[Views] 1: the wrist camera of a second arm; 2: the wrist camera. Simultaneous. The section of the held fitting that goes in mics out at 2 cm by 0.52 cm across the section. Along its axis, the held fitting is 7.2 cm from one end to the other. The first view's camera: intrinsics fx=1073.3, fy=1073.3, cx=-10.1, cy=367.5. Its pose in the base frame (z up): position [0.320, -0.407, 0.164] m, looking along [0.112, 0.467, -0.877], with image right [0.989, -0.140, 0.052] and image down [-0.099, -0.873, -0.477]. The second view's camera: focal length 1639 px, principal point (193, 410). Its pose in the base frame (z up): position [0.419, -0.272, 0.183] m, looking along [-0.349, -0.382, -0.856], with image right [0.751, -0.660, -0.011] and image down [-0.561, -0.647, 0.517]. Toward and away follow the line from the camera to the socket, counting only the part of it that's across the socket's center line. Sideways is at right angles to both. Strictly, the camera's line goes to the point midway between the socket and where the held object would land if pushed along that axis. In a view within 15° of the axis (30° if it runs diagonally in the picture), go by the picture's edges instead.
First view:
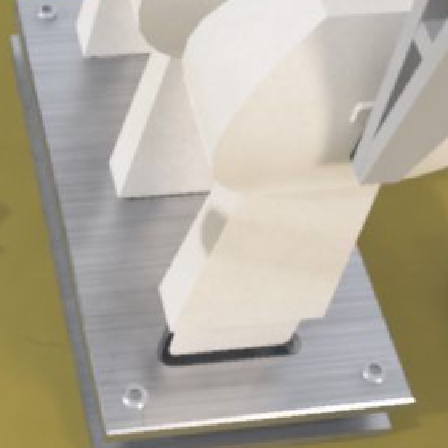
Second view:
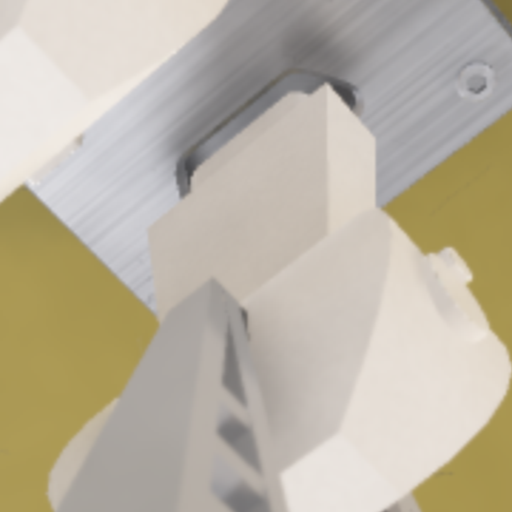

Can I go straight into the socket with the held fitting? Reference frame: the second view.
Yes. It's lined up and straight, so slide it straight in.
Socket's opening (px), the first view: (226, 336)
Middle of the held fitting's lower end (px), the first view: (224, 335)
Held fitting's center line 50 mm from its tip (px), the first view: (324, 129)
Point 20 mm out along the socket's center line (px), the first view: (259, 267)
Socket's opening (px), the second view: (259, 145)
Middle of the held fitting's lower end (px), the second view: (257, 147)
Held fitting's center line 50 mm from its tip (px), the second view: (270, 375)
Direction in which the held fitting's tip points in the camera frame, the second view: [0.01, -0.52, 0.86]
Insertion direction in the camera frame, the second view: [0.01, -0.52, 0.86]
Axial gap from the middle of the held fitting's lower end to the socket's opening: 0.2 mm
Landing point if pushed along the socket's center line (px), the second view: (257, 146)
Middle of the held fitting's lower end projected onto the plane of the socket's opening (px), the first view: (224, 336)
